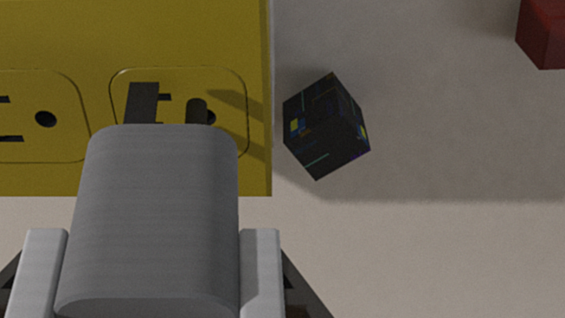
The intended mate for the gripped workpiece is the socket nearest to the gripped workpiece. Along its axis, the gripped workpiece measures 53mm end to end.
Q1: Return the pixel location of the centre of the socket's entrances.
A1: [180, 117]
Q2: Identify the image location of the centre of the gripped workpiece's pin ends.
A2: [170, 103]
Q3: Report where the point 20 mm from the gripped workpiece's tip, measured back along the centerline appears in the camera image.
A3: [163, 174]
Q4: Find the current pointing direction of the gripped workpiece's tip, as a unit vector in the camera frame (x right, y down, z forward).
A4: [0.00, -0.71, 0.71]
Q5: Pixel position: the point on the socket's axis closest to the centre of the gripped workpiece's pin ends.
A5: [177, 137]
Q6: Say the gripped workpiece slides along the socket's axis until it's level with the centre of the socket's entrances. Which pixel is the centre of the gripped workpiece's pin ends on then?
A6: [174, 84]
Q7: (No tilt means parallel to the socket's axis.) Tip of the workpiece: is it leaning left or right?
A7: Left.
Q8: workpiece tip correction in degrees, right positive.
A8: 5
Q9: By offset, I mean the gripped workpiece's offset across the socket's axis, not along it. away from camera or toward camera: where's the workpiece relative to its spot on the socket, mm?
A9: toward camera, 9.7 mm
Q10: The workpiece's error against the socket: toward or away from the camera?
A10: Toward
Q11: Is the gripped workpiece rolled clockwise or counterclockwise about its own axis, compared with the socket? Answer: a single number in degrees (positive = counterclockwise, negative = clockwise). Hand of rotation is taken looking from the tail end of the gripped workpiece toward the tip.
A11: -4
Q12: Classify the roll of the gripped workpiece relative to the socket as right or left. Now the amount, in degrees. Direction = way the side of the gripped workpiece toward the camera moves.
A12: 4° right
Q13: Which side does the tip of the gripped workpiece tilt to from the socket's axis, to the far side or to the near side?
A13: near side
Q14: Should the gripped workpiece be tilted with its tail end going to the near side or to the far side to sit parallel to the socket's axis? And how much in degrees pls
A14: 6° to the near side
